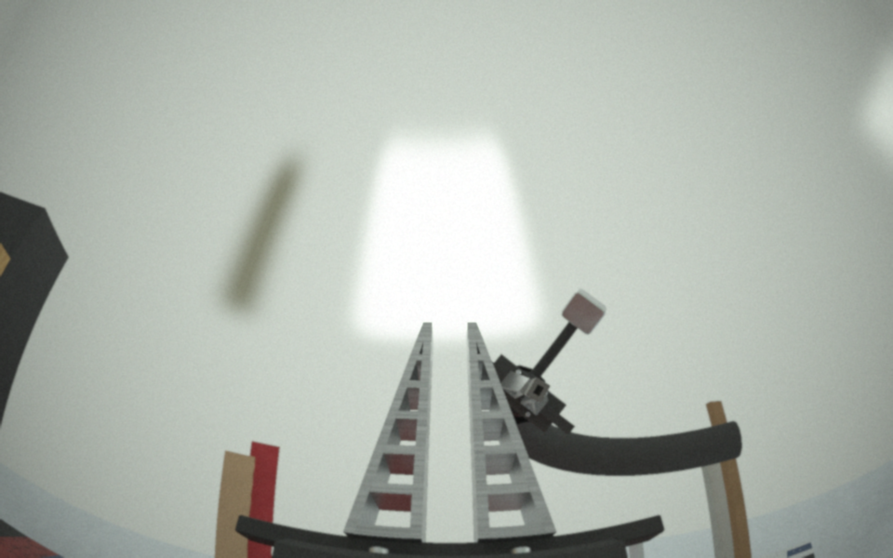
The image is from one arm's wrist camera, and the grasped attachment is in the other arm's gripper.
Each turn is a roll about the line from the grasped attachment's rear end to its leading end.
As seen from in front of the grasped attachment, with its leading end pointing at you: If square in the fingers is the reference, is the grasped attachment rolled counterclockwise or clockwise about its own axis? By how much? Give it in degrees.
counterclockwise, 9°

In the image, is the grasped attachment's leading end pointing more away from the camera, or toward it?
toward

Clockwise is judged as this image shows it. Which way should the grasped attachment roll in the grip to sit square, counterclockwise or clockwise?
clockwise
